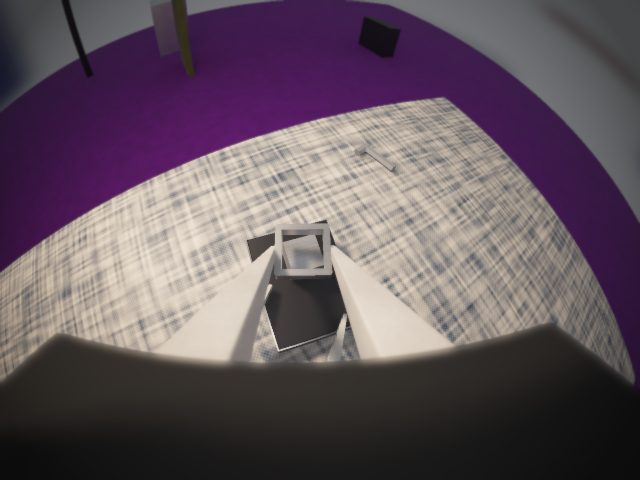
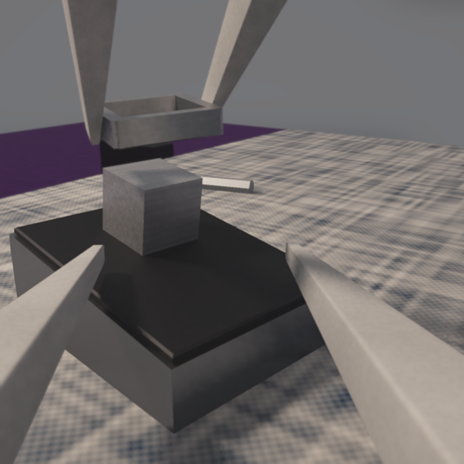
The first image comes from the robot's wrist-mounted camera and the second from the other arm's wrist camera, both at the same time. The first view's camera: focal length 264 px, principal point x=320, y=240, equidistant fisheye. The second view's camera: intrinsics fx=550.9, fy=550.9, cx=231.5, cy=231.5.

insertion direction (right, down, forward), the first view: [-0.16, 0.35, 0.92]
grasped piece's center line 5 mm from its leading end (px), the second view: x=151, y=111

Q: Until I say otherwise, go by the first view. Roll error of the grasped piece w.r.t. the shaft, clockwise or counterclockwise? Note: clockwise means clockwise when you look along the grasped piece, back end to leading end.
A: clockwise

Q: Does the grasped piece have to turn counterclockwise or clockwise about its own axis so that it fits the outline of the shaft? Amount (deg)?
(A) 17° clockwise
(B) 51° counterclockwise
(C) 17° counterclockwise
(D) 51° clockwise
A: C
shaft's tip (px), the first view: x=304, y=253
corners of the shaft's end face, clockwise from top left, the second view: x=102, y=168, x=160, y=158, x=202, y=178, x=144, y=190

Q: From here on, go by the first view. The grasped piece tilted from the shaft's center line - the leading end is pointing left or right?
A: right

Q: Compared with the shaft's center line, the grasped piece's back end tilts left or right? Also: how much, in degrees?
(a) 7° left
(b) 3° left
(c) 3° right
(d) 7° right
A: a
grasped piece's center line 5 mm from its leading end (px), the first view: x=302, y=249
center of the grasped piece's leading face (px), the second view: x=153, y=130
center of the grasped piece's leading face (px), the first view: x=302, y=253
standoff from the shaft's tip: 12.9 mm

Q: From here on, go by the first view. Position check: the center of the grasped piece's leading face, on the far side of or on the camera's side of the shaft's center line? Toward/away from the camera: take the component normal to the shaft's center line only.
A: camera's side

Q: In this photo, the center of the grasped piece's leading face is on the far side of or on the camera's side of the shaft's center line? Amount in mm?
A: camera's side, 4.6 mm
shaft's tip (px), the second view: x=152, y=173
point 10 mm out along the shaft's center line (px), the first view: x=305, y=247

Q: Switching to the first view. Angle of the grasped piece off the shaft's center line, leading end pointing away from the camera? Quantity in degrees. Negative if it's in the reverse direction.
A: -3

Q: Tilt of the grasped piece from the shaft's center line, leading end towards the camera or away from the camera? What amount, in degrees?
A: towards, 3°
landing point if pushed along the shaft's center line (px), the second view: x=151, y=178
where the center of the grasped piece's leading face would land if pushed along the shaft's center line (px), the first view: x=300, y=260
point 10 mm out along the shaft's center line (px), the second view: x=154, y=137
